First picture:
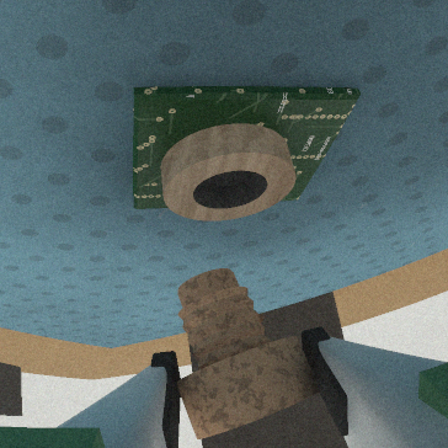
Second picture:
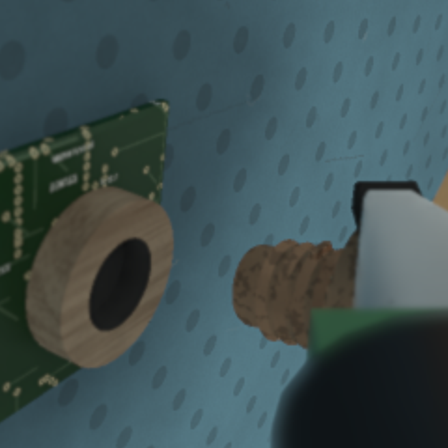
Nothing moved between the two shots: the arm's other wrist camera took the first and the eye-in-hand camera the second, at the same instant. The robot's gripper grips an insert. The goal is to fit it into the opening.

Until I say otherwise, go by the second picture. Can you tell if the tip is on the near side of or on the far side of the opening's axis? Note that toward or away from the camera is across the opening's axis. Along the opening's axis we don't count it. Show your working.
The second picture: tip at [253, 284], opening at [121, 284]
The first picture: tip at [204, 281], opening at [230, 191]
Let g be the gap along the axis, d the offset away from the second picture's camera, and s the offset downward in the second picture
s ≈ -8.5 mm
In the second picture it looks 20.5 mm out along the axis: 0.86 g + 0.51 d + 0.02 s = 20.5
In the first picture it looks -9.7 mm across the axis (right is positive): -0.76 d - 0.65 s = -9.7
Solving: g = 12.2 mm, d = 20.0 mm
Answer: Far side
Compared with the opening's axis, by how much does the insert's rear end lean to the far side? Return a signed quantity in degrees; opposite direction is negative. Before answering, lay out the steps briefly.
Tip at [253, 284]
10 mm back along its center line: [305, 295]
If it were straight, that would be at [306, 305]
The difference has a component of 3.1 px to the near side
At about 2.03 px/mm, that's 3.1 / 2.03 = 1.5 mm
Its rear end leans asin(1.5 / 10) = 9° that way, so its tip points to the far side
Answer: -9
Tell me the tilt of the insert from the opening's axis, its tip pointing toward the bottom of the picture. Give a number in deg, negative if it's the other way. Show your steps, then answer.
Tip at [253, 284]
10 mm back along its center line: [305, 295]
If it were straight, that would be at [306, 305]
The difference has a component of 9.5 px toward the top of the picture
At about 6.11 px/mm, that's 9.5 / 6.11 = 1.6 mm
Its rear end leans asin(1.6 / 10) = 9° that way, so its tip points toward the bottom of the picture
Answer: 9
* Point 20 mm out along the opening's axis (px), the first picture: [247, 283]
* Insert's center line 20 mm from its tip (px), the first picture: [236, 359]
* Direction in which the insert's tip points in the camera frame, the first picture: [-0.34, -0.76, 0.55]
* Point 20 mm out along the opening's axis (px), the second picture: [230, 333]
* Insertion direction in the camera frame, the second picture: [-0.82, -0.32, 0.47]
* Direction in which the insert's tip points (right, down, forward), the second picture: [-0.80, -0.13, 0.58]
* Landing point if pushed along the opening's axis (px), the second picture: [195, 260]
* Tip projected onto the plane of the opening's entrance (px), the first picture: [198, 235]
